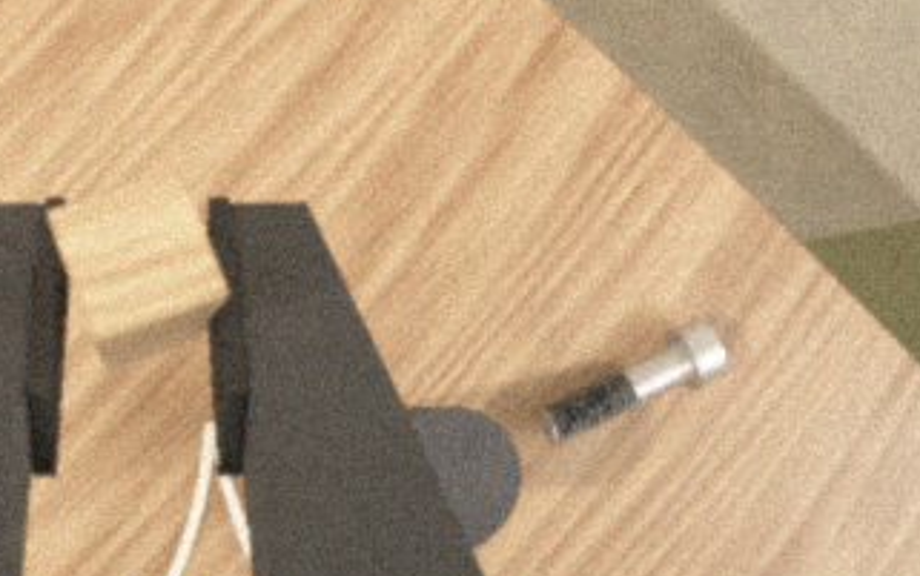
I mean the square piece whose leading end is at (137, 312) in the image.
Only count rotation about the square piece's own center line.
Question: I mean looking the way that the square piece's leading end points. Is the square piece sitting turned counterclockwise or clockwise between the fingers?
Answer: Counterclockwise
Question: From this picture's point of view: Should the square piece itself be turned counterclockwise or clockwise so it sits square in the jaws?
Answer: Clockwise
